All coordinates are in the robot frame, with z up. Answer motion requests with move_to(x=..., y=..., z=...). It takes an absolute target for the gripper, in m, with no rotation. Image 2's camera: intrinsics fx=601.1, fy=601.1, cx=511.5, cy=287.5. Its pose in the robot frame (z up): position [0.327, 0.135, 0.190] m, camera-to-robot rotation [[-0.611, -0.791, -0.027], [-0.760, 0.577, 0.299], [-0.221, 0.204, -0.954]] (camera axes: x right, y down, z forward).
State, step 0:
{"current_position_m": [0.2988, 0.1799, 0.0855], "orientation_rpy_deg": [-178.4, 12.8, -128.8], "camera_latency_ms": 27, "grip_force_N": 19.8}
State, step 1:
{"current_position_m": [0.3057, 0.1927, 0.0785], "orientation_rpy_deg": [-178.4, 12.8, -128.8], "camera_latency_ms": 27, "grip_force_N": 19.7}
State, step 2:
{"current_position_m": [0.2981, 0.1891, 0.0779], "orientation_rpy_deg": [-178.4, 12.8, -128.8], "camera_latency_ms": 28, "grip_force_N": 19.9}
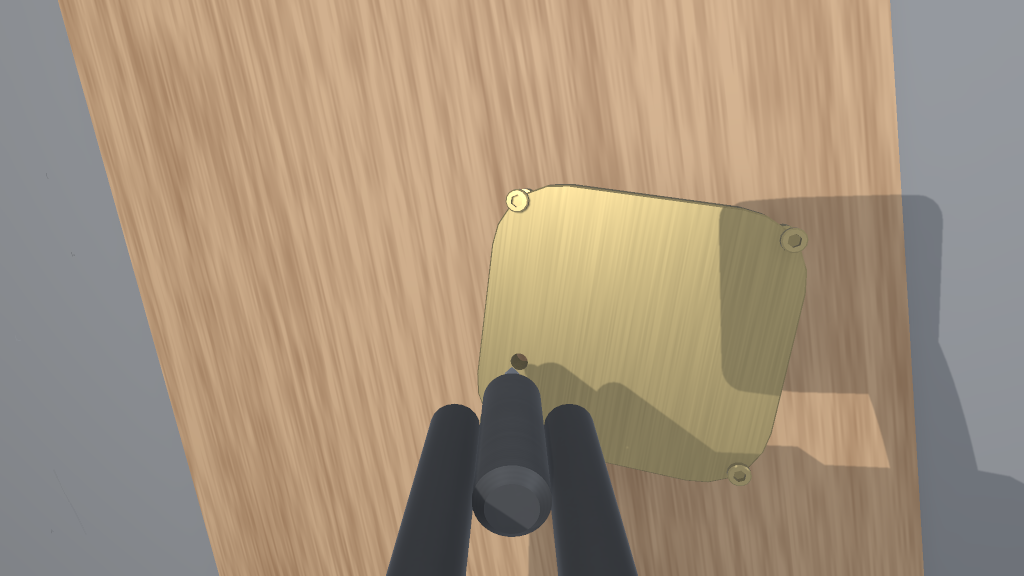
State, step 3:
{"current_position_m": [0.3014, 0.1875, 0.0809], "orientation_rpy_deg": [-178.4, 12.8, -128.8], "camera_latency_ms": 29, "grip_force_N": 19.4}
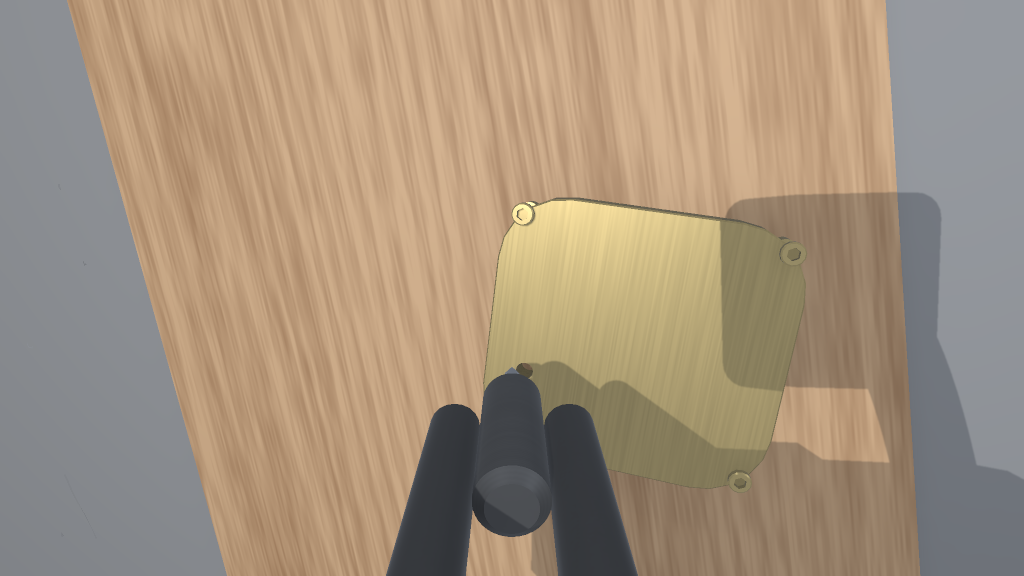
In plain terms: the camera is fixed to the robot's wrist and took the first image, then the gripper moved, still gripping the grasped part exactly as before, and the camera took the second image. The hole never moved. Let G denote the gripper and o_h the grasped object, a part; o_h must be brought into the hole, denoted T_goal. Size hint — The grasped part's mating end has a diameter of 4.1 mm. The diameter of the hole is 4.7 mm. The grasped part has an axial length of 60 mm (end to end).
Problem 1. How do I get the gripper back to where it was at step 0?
move_to(x=0.2988, y=0.1799, z=0.0855)
